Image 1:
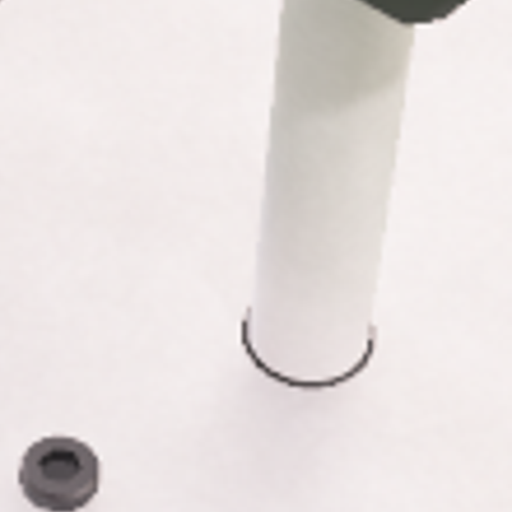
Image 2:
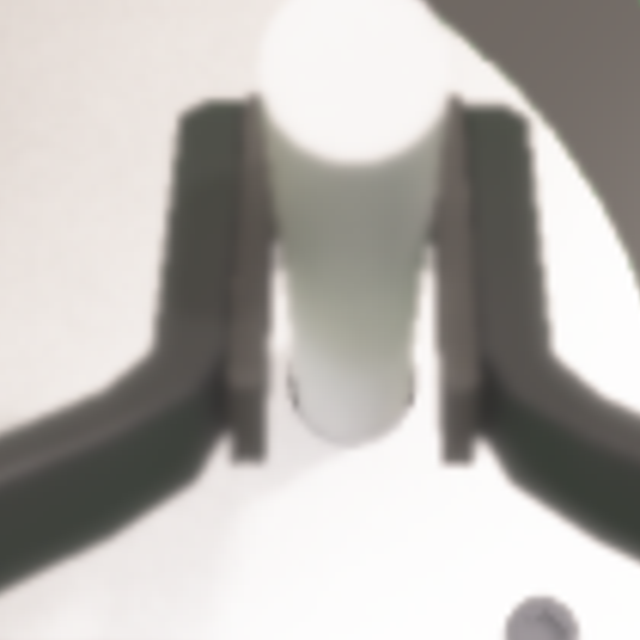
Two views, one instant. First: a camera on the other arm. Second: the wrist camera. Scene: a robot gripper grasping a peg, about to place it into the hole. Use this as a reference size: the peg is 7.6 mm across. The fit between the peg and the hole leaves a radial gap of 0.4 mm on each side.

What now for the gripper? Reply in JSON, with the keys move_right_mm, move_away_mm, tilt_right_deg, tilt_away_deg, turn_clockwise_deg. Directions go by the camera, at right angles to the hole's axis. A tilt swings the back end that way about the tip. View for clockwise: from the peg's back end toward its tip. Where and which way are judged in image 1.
{"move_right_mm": 0.0, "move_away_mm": 0.0, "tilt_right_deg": 0, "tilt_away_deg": 0, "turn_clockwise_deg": 0}
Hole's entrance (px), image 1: (308, 334)
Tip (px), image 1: (308, 332)
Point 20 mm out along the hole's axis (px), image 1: (335, 122)
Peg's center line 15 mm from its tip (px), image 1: (328, 177)
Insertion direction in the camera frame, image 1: [-0.05, 0.58, 0.82]
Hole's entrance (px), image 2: (352, 379)
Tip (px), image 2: (352, 379)
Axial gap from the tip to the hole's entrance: 0.2 mm
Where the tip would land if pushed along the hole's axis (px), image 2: (352, 379)
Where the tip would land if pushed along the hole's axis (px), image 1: (308, 334)

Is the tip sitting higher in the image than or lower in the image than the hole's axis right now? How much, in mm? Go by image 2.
0.0 mm
